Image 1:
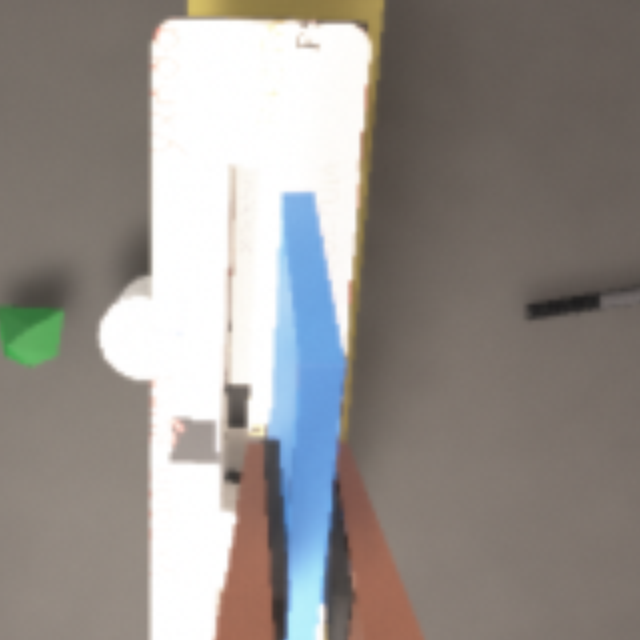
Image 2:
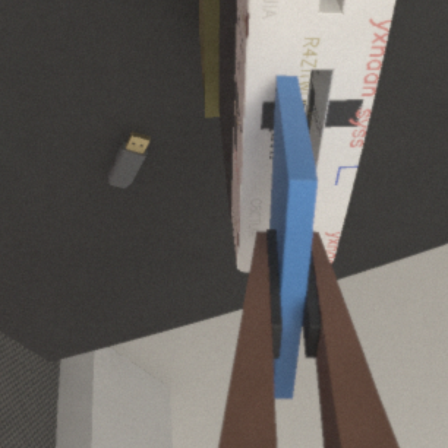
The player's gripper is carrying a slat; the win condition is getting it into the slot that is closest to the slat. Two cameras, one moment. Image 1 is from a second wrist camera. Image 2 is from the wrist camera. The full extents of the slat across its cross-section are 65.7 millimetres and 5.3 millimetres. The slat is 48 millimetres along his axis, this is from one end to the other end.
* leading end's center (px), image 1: (286, 370)
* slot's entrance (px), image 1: (237, 351)
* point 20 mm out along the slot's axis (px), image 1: (227, 391)
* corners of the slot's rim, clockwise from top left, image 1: (228, 164), (261, 165), (245, 515), (216, 513)
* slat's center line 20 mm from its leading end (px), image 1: (292, 442)
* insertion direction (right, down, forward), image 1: [0.10, -0.37, 0.93]
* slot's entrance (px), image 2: (308, 161)
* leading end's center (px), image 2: (280, 185)
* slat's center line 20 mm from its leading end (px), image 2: (285, 229)
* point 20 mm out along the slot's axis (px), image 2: (320, 215)
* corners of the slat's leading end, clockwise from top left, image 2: (276, 74), (297, 75), (283, 273), (266, 273)
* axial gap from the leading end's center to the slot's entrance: 8 mm
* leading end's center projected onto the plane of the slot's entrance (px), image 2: (277, 163)
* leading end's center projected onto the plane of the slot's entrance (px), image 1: (287, 354)
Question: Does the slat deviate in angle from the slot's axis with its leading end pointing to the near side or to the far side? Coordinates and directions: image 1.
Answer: near side
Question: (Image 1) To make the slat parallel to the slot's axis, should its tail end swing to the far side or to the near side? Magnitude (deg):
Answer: 13° to the near side
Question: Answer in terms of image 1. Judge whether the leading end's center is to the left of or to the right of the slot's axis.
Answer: right
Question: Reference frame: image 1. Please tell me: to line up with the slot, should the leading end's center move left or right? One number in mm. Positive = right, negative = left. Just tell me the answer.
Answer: -9
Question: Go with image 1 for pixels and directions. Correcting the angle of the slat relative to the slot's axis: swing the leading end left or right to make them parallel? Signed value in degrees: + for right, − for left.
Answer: 7
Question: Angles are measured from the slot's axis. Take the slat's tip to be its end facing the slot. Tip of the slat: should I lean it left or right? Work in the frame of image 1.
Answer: Right.
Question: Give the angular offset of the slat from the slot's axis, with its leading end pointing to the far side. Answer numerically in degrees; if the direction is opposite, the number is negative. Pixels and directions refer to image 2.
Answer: 15
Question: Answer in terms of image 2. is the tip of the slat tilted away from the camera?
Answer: yes
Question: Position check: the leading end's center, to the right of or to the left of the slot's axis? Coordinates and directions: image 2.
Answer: left
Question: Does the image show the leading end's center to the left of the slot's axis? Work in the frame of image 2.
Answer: yes
